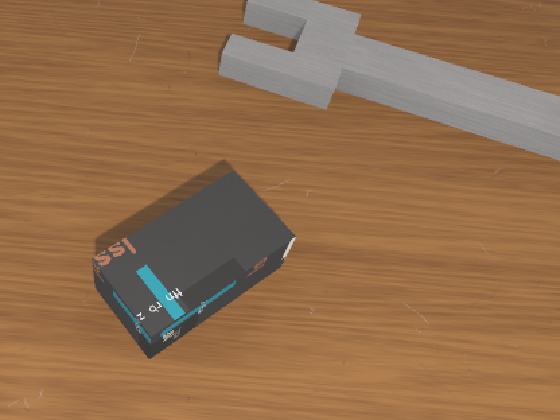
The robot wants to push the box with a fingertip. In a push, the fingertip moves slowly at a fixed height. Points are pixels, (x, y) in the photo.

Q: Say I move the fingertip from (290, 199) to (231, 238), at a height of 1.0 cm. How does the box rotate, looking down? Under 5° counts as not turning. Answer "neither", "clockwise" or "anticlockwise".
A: neither

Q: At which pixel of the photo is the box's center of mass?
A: (192, 263)

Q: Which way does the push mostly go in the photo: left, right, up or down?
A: left
